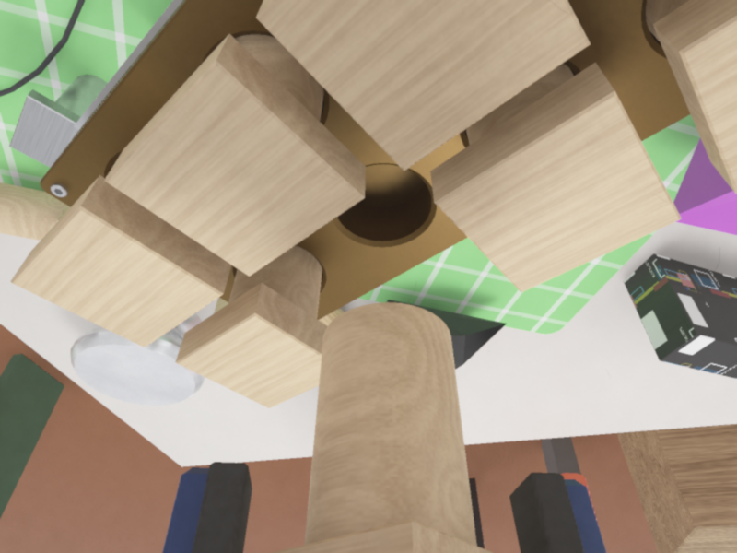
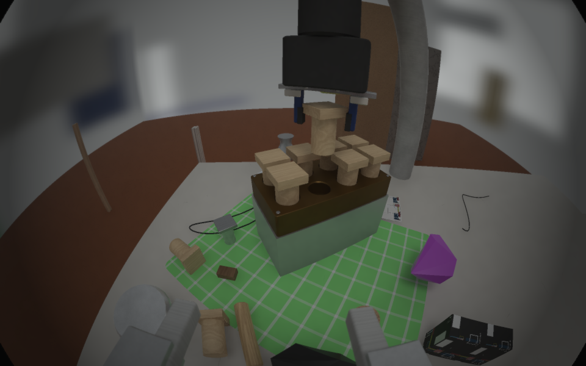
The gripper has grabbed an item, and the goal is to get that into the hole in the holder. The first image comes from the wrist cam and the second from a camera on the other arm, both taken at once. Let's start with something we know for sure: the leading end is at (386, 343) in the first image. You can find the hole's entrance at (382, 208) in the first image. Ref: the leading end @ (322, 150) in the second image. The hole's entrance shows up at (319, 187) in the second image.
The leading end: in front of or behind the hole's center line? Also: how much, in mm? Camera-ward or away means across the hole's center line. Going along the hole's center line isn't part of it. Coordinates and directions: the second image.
3.7 mm behind

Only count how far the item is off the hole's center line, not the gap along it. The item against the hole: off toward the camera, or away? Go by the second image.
away

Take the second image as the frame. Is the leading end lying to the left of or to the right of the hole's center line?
Right
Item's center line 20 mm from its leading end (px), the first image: (388, 421)
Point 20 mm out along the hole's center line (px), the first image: (383, 252)
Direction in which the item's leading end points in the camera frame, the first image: [0.02, -0.74, 0.68]
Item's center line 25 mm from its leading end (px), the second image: (323, 132)
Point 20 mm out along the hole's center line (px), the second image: (320, 175)
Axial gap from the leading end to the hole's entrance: 54.5 mm
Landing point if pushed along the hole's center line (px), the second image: (320, 186)
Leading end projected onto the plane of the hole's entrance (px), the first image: (384, 199)

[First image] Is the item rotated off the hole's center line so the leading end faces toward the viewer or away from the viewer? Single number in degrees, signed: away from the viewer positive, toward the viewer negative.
0.0

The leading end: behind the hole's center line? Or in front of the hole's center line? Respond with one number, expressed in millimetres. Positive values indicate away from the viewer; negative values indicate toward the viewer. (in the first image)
-3.7
